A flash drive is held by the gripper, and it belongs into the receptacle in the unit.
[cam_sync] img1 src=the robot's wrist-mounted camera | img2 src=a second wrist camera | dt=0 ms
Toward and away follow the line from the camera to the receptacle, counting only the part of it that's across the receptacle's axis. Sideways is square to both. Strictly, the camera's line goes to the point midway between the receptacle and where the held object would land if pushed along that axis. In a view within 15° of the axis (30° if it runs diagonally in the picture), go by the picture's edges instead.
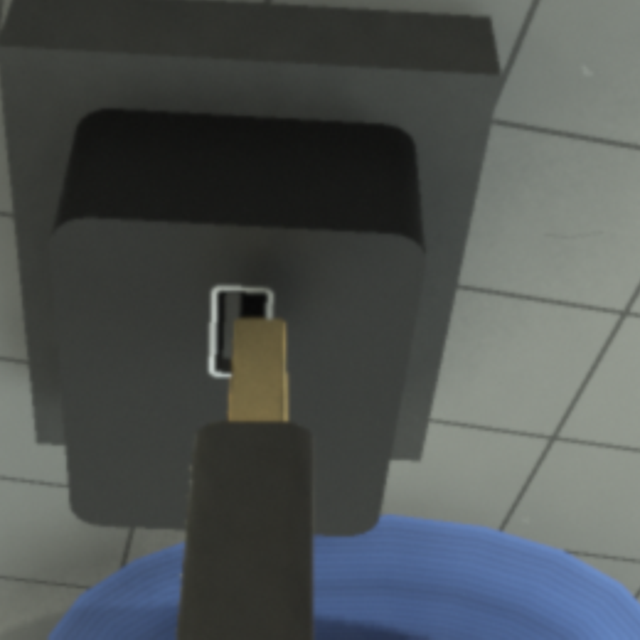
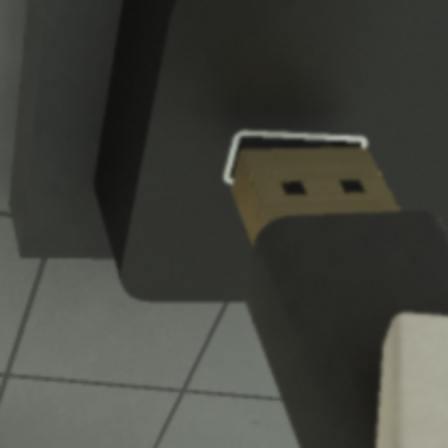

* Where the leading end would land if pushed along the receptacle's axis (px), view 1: [263, 323]
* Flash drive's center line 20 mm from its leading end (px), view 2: [370, 324]
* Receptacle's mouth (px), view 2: [295, 160]
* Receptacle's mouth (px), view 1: [240, 333]
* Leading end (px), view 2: [298, 168]
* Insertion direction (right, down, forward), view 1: [0.00, -0.60, 0.80]
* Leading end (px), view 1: [261, 359]
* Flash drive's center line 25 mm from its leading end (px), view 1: [249, 626]
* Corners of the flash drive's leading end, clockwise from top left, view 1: [234, 316], [284, 316], [286, 400], [239, 400]
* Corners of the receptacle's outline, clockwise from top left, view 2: [239, 134], [363, 141], [347, 183], [227, 179]
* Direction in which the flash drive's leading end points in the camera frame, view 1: [0.00, -0.60, 0.80]
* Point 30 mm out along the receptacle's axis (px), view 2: [405, 395]
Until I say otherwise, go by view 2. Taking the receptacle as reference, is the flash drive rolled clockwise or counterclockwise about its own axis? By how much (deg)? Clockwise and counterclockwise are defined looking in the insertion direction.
Counterclockwise, 4°
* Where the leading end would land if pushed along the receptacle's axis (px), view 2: [285, 139]
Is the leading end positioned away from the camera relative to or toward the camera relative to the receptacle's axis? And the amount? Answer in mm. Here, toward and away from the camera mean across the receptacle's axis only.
Toward, 2.7 mm
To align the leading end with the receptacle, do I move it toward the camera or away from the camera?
Away
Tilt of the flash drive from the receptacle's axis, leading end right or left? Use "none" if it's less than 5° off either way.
none
